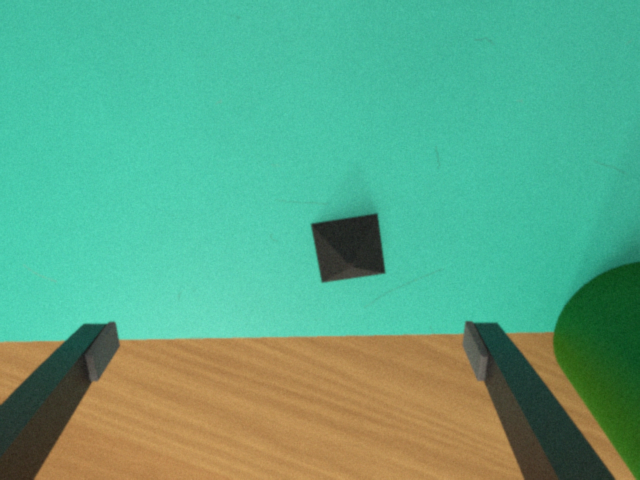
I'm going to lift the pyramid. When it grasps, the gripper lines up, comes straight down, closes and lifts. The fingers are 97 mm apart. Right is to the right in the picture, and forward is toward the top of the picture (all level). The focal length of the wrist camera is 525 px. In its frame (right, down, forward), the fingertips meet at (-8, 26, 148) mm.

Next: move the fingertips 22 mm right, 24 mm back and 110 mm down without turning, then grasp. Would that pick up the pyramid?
No

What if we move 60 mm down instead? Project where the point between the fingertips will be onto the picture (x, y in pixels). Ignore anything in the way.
(299, 248)

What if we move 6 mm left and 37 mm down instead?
(279, 273)

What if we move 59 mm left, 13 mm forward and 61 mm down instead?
(142, 214)

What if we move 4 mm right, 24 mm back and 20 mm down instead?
(308, 361)

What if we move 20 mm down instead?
(294, 297)

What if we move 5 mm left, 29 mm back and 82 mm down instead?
(290, 286)

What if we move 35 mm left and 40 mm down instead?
(196, 269)

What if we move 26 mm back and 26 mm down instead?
(296, 356)
